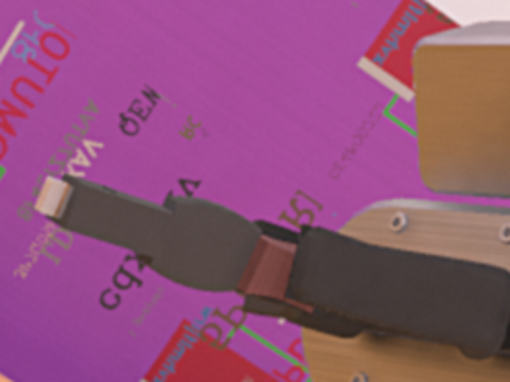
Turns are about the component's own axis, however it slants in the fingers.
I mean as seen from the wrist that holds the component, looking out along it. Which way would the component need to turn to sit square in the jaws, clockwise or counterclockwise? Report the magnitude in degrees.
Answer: Clockwise, 17.0°
